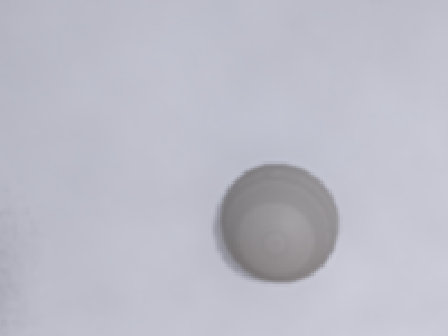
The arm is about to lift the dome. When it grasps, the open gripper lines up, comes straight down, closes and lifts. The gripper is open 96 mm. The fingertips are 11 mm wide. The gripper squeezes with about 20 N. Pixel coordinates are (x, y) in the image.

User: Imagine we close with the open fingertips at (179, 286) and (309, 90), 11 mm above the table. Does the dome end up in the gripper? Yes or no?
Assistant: No
